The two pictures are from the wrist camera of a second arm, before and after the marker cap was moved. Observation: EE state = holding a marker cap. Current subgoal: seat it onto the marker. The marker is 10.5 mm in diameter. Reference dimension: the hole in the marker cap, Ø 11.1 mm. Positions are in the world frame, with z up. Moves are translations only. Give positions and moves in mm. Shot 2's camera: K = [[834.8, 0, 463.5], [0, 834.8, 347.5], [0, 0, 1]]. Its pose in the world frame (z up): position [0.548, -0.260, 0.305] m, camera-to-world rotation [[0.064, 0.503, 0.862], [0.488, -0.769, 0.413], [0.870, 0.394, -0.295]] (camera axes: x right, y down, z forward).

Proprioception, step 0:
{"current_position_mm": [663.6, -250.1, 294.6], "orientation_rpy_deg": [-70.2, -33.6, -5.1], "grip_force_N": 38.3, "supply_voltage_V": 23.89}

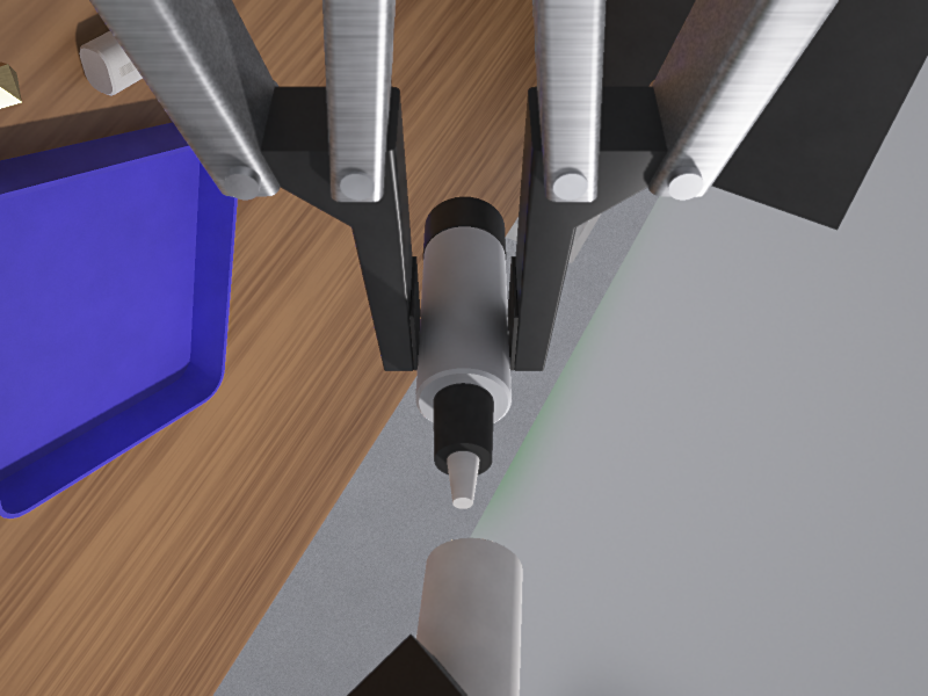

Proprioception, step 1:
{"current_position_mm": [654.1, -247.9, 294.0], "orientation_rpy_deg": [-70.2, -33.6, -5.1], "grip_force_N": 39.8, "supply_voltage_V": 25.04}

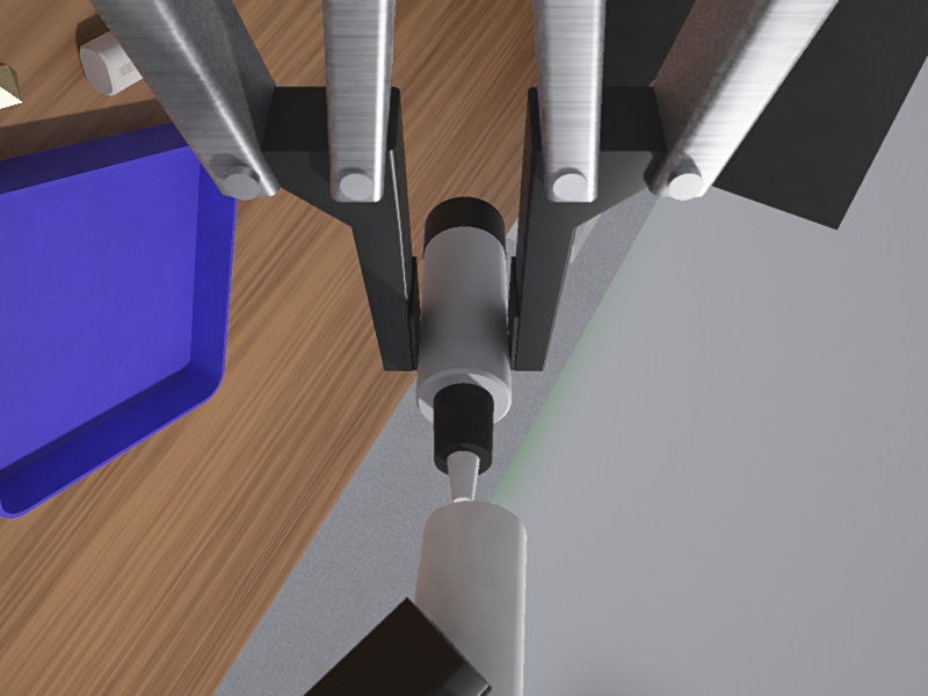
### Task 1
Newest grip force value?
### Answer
39.8 N
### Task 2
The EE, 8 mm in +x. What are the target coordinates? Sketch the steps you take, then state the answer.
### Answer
Now at [654.1, -247.9, 294.0]
Move by [8.0, 0.0, 0.0]
x: 654.1 + 8.0 = 662.1
y: -247.9 + 0.0 = -247.9
z: 294.0 + 0.0 = 294.0
Answer: [662.1, -247.9, 294.0]
